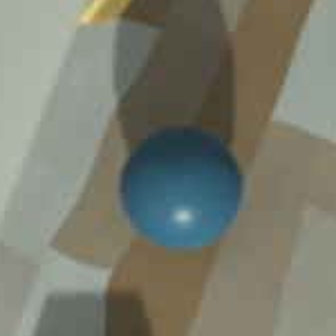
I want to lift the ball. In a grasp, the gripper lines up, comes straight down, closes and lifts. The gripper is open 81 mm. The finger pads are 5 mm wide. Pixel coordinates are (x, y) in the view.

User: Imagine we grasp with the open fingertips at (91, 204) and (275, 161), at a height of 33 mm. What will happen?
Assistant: It's held firmly, and lifts cleanly.
